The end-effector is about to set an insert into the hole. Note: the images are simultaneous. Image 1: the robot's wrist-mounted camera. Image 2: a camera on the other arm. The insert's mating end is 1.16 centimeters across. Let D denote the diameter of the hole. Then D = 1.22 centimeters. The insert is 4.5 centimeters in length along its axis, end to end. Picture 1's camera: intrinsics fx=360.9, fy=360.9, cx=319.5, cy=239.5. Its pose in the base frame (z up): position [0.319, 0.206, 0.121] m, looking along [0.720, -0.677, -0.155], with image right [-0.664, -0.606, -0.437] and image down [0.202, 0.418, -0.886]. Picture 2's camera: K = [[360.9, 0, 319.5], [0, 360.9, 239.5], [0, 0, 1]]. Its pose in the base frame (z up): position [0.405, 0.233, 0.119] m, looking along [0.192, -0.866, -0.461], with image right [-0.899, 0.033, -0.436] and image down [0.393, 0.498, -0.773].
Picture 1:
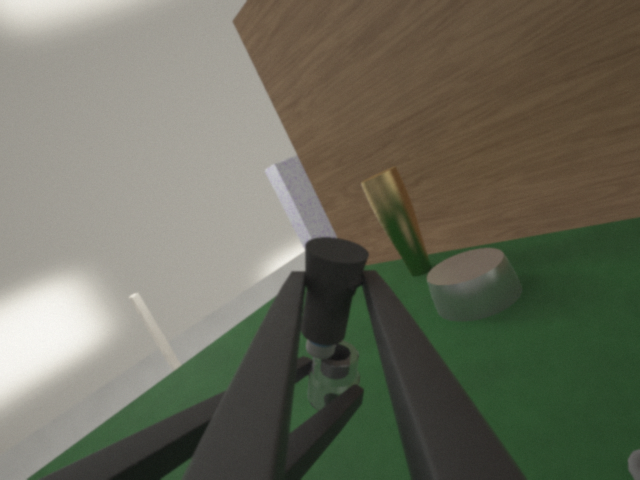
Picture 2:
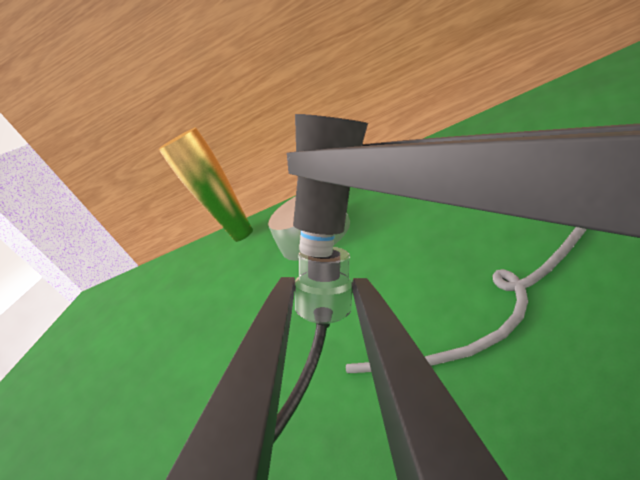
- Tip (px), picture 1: (320, 349)
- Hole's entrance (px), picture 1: (336, 351)
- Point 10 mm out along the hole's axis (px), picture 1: (337, 330)
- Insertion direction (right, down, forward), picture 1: [-0.05, 0.95, 0.30]
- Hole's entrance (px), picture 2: (324, 253)
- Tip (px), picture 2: (315, 251)
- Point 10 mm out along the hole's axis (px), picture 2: (324, 227)
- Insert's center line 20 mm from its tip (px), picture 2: (322, 195)
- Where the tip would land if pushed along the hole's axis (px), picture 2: (315, 259)
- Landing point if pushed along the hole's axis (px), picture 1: (319, 356)
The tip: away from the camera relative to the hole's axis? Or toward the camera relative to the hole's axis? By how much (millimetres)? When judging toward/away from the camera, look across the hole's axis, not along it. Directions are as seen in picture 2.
7 mm toward
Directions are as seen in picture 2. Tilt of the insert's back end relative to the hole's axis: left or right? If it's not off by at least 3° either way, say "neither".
Right
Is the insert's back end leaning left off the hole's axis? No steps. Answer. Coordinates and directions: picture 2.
No
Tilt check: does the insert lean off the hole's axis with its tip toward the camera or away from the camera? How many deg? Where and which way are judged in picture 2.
1° toward
